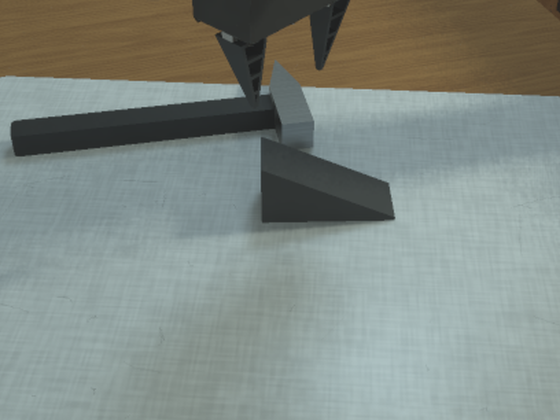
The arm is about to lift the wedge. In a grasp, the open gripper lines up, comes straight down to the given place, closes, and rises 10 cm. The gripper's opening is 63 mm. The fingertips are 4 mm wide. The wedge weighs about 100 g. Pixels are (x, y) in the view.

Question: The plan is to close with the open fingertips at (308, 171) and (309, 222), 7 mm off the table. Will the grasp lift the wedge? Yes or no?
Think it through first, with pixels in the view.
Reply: Way in: clear.
The fingers overlap it by 27 mm from their tips.
Width at the pads: 42 mm
Once gripped, the pads press on it head-on.
Weight: about 100 g
Center of mass: (307, 187), 1 mm horizontally from the middle of where it's gripped
The pads can hold that.
Answer: Yes
